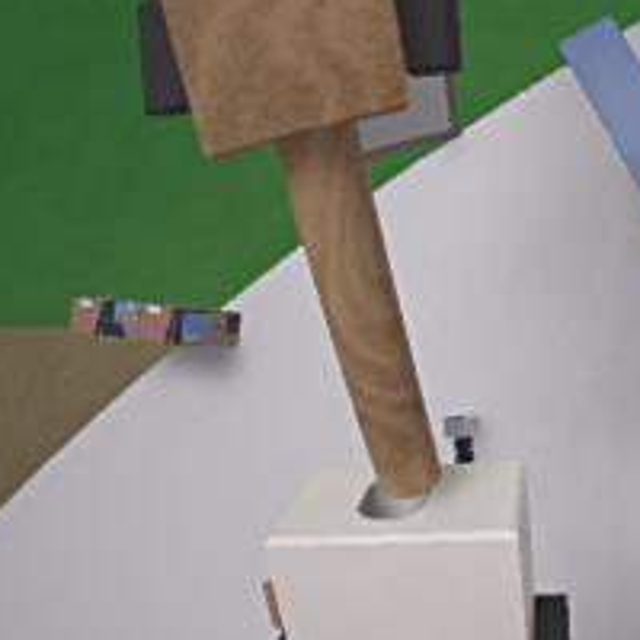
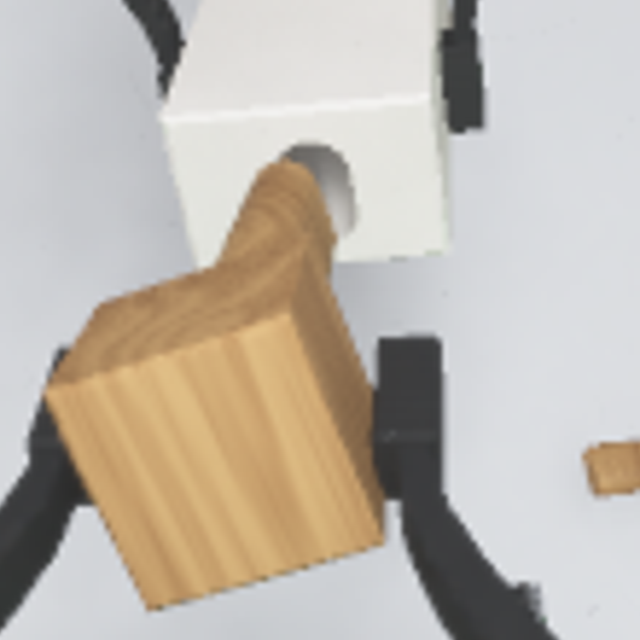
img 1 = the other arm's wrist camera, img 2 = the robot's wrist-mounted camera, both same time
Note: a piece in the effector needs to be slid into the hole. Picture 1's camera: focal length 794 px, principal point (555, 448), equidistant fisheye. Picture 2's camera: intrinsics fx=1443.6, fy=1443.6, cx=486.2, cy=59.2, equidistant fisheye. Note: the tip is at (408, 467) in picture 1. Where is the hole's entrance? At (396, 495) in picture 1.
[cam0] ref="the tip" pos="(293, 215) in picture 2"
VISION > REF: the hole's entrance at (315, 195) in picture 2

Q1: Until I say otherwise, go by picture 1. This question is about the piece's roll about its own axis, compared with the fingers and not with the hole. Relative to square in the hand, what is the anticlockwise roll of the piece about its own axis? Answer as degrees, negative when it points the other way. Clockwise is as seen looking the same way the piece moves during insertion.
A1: 16
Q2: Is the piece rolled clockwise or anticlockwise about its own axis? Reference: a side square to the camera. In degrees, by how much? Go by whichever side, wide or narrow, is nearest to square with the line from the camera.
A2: 5 degrees clockwise
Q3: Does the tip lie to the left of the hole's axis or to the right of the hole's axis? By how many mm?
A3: 3 mm right
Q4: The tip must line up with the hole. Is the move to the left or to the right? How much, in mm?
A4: 3 mm left
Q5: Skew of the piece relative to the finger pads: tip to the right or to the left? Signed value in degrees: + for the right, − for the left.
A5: 3
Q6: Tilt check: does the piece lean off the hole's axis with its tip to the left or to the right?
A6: Right
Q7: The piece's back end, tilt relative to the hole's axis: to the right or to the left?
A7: Left
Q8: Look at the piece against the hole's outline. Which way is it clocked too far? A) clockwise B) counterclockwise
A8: B
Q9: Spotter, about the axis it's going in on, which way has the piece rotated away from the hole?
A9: Counterclockwise
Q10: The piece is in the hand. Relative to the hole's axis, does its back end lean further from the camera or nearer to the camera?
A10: Nearer
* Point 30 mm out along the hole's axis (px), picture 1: (376, 347)
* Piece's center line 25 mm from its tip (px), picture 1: (377, 360)
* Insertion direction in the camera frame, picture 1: [0.05, 0.93, 0.37]
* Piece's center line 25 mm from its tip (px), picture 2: (279, 258)
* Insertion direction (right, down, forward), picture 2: [-0.02, -0.47, 0.88]
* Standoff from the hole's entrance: 6 mm
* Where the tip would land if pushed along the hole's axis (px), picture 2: (297, 196)
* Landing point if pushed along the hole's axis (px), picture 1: (412, 494)
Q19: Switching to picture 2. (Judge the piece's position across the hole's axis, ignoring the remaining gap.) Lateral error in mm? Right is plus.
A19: -3 mm
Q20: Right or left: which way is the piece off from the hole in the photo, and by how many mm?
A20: Left, 3 mm
